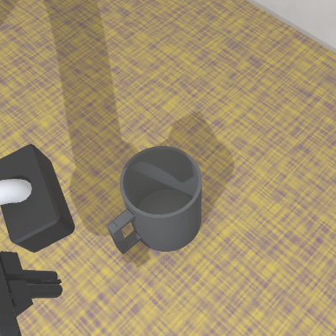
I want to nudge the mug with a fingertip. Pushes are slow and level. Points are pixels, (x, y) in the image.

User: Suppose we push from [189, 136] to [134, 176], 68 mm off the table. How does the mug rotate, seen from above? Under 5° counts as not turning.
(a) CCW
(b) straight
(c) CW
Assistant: a
